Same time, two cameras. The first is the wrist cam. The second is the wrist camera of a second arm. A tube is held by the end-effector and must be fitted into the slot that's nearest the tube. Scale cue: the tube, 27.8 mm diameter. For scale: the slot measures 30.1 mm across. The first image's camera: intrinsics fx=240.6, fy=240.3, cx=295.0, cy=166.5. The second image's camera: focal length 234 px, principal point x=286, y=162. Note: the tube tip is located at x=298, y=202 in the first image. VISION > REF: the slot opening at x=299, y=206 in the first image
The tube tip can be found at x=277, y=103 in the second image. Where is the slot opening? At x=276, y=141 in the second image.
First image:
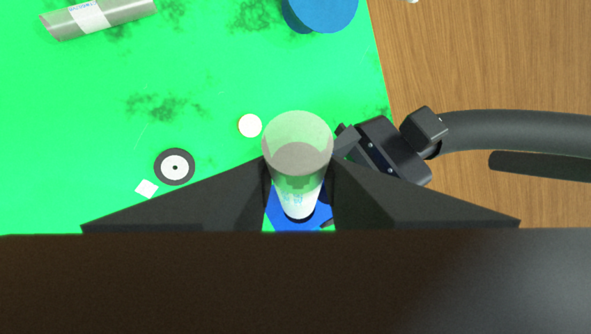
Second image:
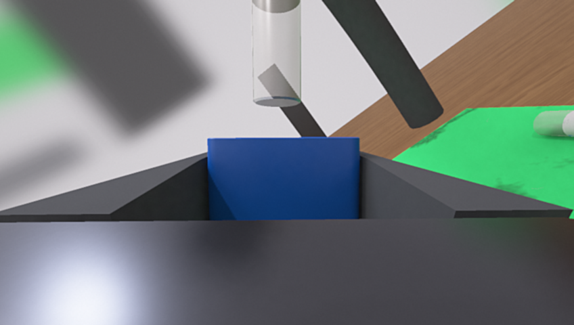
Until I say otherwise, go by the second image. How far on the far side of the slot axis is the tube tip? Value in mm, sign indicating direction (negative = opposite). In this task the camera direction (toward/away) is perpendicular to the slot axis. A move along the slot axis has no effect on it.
0.6
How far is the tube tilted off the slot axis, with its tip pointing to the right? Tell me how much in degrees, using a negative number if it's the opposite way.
0
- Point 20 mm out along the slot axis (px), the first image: x=299, y=202
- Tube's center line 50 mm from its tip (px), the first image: x=298, y=186
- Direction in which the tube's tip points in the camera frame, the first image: [0.01, 0.34, 0.94]
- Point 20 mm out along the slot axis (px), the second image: x=276, y=106
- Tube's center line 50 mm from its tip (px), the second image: x=276, y=13
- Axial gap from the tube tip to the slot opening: 21.9 mm
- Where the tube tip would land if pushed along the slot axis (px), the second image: x=277, y=141
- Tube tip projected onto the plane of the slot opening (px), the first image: x=298, y=206
